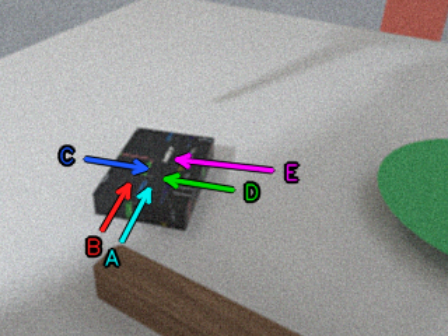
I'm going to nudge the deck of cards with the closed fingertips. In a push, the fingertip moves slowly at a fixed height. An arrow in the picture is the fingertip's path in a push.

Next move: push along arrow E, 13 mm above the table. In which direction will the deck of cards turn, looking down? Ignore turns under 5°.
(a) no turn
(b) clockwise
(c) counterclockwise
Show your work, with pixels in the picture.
The push goes from [271, 170] to [177, 159].
In the picture, it goes mostly left.
The center of mass is at [158, 173].
The push's line passes above the center of mass.
Pushing left, above the center of mass, turns it counterclockwise.
Answer: c
